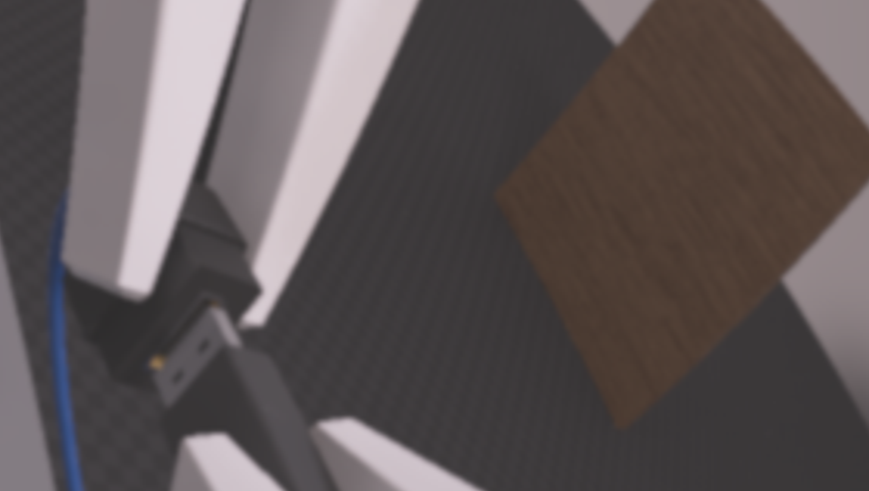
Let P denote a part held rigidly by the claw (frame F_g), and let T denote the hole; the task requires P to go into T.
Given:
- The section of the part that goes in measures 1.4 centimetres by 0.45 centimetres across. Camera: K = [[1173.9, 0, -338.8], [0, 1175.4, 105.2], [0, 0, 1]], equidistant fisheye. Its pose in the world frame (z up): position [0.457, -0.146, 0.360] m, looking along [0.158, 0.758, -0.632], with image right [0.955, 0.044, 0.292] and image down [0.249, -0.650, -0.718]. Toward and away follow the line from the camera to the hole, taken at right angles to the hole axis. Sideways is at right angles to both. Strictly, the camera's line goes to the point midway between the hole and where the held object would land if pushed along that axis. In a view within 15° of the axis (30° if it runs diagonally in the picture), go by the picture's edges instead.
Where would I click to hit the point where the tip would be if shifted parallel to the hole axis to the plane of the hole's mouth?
(177, 315)
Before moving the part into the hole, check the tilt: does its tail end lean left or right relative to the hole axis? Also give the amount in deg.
0 degrees
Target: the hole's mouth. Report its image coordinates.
(187, 335)
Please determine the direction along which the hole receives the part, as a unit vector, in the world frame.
[0.00, 0.99, -0.17]
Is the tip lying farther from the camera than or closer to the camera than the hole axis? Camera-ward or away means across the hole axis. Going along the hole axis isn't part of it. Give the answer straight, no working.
Closer
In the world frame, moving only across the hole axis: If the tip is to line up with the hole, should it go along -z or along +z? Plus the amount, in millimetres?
-z, 3 mm
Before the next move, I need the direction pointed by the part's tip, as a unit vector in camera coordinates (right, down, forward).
[-0.01, -0.53, 0.85]
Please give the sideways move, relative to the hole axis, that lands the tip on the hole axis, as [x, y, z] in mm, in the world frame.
[4.0, -0.5, -3.0]
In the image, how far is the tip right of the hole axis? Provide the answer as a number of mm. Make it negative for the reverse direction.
0
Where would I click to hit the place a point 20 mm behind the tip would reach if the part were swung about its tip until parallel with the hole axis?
(240, 445)
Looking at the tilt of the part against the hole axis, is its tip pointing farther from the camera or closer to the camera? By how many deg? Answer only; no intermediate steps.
0 degrees
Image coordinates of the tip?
(192, 344)
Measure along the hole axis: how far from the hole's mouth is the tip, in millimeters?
6 mm
